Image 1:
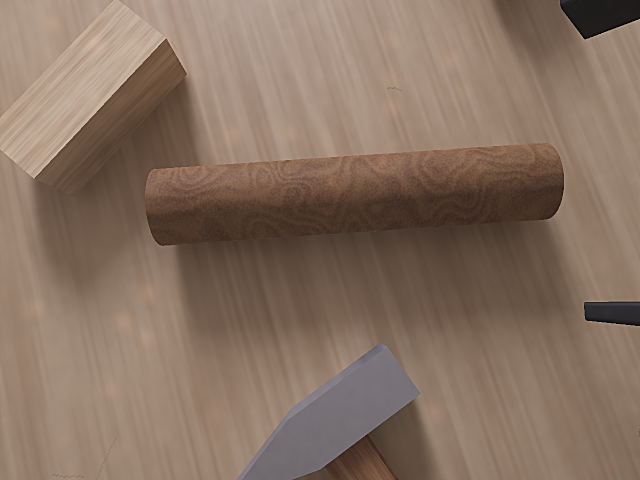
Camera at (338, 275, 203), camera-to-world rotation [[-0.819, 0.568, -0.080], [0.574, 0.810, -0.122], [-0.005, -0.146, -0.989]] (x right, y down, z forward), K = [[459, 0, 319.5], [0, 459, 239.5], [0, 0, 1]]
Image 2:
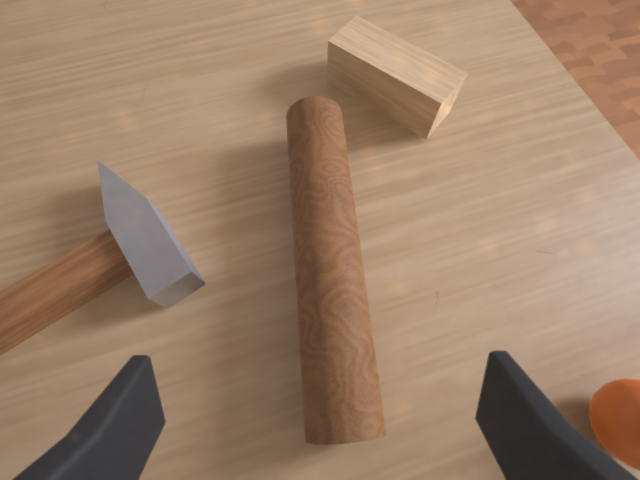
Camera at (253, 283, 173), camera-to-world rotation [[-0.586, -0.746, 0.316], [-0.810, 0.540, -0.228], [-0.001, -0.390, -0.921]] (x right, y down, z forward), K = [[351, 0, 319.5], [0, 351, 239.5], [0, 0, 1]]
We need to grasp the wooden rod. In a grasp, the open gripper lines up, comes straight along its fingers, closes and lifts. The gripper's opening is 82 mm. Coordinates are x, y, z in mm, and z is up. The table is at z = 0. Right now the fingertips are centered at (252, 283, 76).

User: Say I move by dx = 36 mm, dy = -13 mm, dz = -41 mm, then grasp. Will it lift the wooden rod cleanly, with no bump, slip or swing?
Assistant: No.
